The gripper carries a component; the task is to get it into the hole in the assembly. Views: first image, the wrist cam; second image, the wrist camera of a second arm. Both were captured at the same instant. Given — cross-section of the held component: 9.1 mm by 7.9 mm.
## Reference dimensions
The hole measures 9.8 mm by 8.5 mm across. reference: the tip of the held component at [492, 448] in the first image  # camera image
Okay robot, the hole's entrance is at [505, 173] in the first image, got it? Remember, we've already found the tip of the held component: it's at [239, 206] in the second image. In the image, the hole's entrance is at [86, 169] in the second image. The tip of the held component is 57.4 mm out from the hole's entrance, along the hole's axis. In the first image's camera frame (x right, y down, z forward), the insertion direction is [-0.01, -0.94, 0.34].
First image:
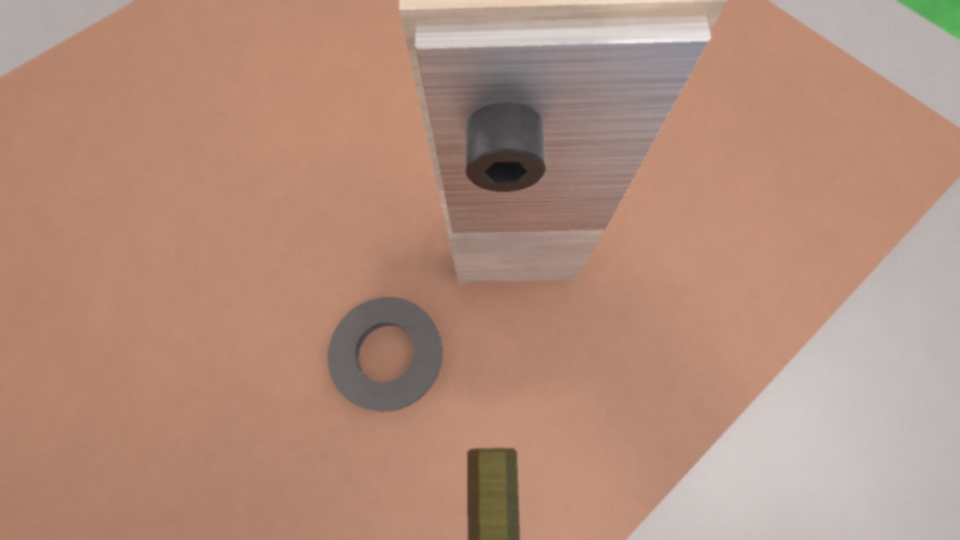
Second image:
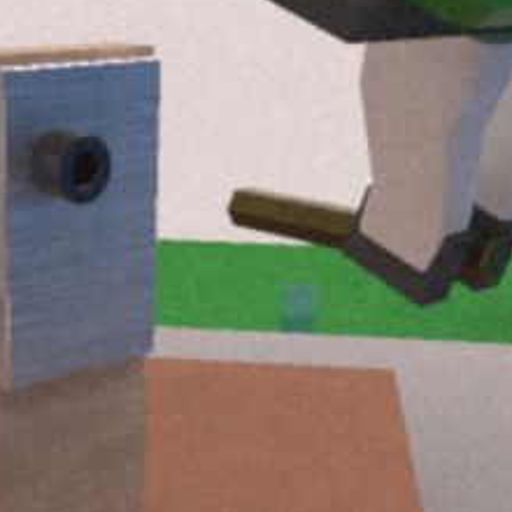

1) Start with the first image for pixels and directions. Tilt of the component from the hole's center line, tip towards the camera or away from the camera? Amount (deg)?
0°

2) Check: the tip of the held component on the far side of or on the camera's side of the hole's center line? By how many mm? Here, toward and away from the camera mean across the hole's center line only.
0.1 mm to the far side

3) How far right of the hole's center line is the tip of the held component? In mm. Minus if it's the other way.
-4.2

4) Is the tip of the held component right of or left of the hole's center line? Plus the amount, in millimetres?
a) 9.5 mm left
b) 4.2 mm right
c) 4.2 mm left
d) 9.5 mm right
c
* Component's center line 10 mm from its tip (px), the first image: [493, 509]
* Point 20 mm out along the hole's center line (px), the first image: [508, 256]
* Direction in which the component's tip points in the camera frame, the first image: [-0.01, -0.94, 0.33]
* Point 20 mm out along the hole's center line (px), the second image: [138, 180]
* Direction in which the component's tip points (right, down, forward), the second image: [-0.64, -0.32, 0.70]
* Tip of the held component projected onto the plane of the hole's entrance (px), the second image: [73, 172]
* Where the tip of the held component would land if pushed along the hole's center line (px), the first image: [487, 173]

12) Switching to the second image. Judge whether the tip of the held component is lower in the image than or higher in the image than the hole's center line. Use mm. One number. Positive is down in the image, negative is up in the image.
1.2

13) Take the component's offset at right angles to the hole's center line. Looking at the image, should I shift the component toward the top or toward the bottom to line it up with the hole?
Shift it toward the top of the image.

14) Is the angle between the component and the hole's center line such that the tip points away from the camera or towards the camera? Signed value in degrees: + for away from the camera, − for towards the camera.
0
